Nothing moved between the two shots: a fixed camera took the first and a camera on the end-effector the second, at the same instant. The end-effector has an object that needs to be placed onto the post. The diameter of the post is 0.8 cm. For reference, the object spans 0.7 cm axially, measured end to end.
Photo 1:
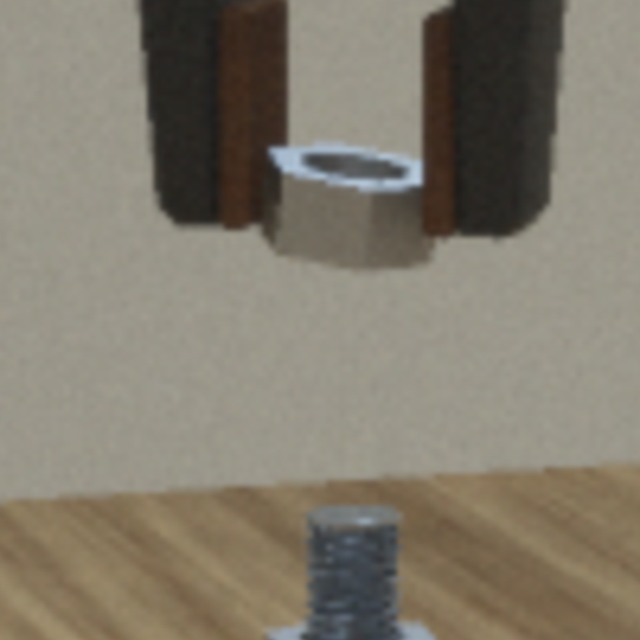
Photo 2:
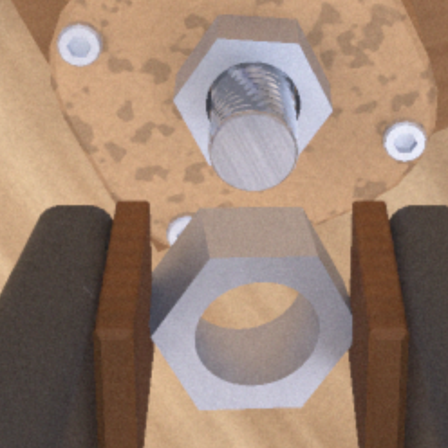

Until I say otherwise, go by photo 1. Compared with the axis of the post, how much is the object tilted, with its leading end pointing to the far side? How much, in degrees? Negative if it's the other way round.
6.0
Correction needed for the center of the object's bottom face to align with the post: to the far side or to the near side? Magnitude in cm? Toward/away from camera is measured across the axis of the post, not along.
0.0 cm
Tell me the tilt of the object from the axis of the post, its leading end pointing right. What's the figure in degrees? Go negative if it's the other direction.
-6.9
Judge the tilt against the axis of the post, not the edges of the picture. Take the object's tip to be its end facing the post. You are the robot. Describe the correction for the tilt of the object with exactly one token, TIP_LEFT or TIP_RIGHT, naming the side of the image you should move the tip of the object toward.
TIP_RIGHT
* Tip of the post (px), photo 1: (352, 512)
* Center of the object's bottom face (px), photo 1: (343, 248)
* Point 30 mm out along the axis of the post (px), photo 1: (352, 144)
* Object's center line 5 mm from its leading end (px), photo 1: (351, 188)
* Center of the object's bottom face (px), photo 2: (243, 279)
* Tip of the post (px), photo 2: (253, 153)
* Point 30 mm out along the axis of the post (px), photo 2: (253, 342)
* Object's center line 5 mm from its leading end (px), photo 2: (253, 319)
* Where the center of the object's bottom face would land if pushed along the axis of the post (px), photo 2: (245, 153)
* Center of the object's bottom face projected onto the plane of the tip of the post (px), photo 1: (343, 512)
